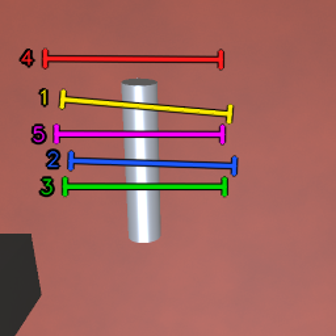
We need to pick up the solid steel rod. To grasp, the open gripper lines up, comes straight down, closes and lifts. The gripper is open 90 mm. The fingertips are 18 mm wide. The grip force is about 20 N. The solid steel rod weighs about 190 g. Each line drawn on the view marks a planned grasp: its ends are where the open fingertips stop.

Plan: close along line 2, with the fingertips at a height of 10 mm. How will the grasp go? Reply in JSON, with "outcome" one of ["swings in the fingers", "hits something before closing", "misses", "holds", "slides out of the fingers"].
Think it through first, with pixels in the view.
Open fingertips: (70, 160) and (234, 166)
Way in: clear.
The fingers overlap it by 9 mm from their tips.
Width at the pads: 18 mm
Once gripped, the pads press on it about 5° from head-on.
Weight: about 190 g
Center of mass: (142, 162), 0 mm horizontally from the middle of where it's gripped
The pads can hold that.
Answer: {"outcome": "holds"}
